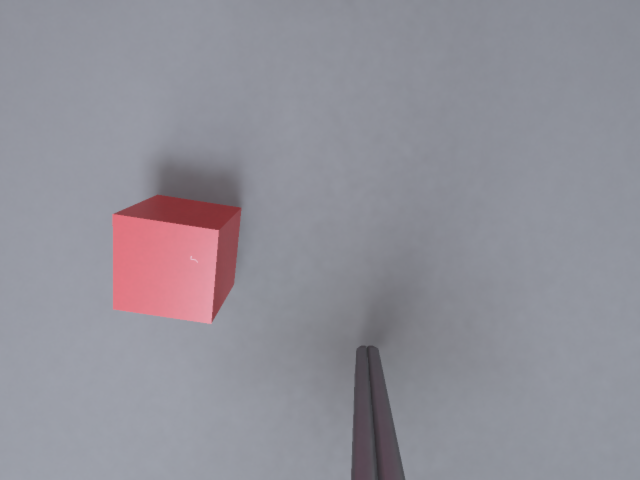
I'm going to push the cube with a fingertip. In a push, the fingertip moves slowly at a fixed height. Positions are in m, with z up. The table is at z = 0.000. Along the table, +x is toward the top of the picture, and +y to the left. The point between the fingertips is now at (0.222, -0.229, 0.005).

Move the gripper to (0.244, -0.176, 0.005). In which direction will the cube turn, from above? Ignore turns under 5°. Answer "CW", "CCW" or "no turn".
CW

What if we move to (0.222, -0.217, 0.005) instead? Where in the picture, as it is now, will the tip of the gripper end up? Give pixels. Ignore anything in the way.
(321, 354)

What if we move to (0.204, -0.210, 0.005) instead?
(297, 407)

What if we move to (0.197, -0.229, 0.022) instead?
(368, 476)

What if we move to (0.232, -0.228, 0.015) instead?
(366, 343)
